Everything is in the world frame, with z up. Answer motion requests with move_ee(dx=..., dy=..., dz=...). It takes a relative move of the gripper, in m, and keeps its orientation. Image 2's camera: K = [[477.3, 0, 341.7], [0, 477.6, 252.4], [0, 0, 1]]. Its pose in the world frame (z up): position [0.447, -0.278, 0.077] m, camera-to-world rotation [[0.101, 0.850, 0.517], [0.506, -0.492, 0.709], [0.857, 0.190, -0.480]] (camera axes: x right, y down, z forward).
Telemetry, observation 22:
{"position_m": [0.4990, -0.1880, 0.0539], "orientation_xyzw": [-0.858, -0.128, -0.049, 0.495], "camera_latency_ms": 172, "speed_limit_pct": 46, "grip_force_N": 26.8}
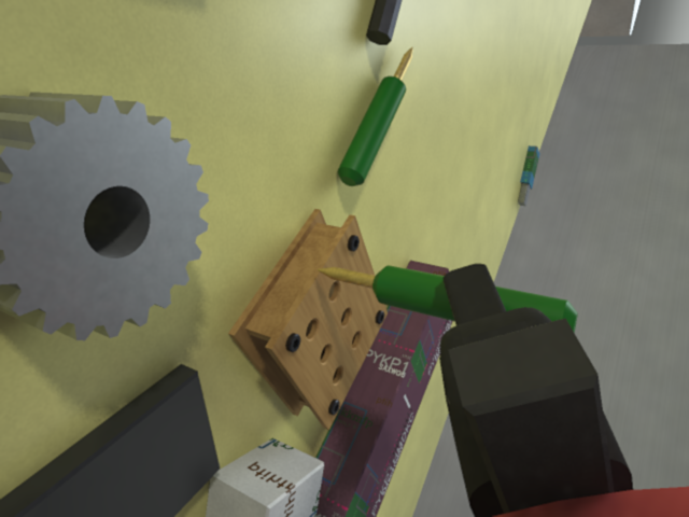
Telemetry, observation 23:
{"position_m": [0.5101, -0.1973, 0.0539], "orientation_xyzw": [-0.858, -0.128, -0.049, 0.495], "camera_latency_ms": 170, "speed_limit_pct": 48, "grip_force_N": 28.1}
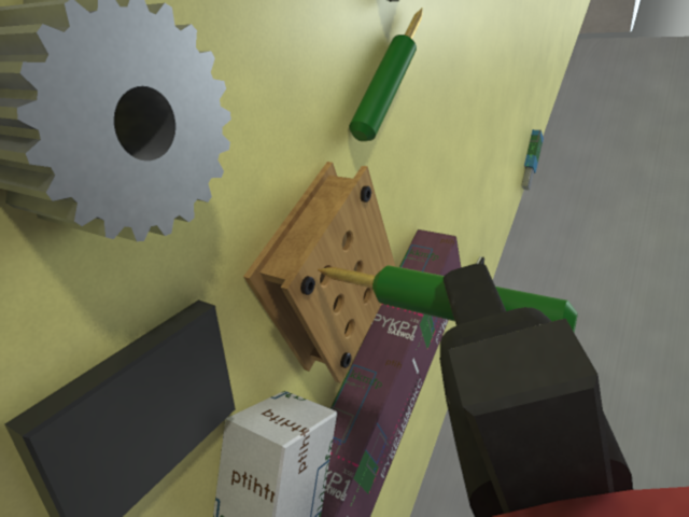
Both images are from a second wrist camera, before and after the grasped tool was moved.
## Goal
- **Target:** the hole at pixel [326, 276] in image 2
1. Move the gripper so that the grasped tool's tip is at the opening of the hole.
move_ee(dx=0.0060, dy=0.0055, dz=-0.0019)
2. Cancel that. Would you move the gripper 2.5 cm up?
move_ee(dx=0.0000, dy=0.0000, dz=0.0250)
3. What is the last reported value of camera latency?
170 ms
